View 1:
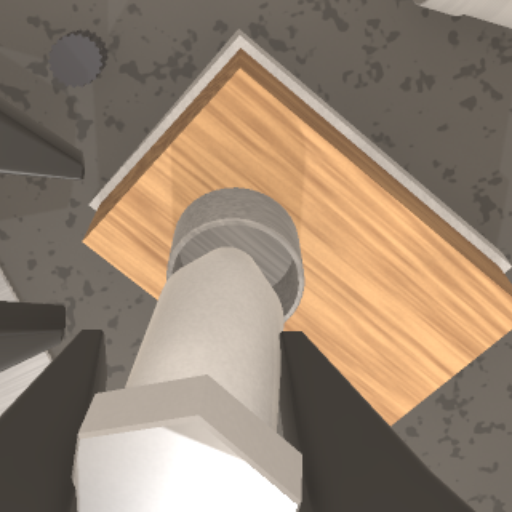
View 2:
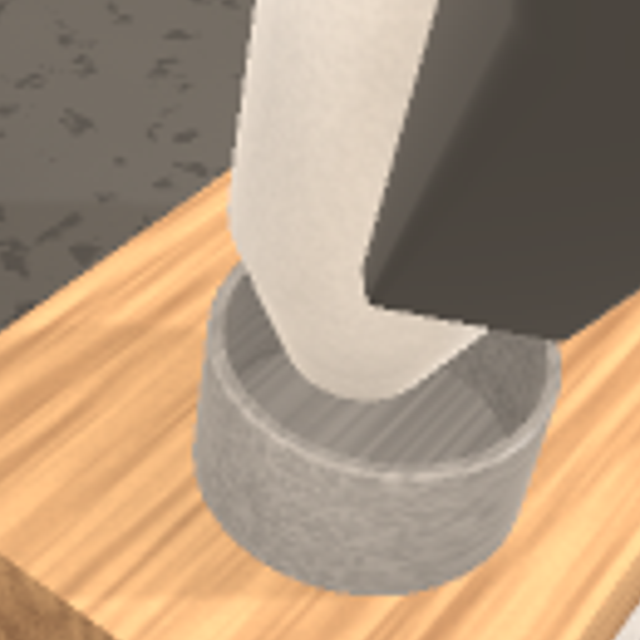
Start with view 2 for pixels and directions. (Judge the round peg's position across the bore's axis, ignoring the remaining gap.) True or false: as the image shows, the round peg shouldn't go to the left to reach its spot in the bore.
True
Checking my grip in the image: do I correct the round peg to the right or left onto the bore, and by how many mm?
Right, 2.5 mm
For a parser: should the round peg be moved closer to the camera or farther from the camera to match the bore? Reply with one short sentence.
It should be moved farther from the camera.
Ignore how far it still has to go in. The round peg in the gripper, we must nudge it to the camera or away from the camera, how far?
Away from the camera, 1.9 mm.
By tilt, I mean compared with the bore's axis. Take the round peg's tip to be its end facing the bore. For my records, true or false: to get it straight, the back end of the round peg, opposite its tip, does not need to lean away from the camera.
False
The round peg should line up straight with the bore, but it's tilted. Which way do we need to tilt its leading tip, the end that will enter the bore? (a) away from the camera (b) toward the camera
b
